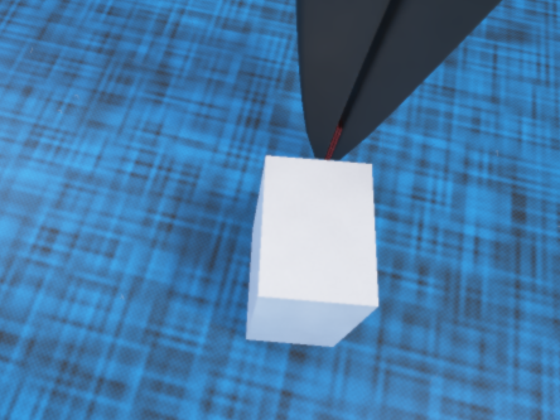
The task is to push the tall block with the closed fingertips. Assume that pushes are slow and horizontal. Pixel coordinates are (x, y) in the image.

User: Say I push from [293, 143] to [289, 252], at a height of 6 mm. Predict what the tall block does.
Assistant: It slides along with almost no turn.

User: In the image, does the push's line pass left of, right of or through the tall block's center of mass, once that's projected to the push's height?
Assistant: Through it
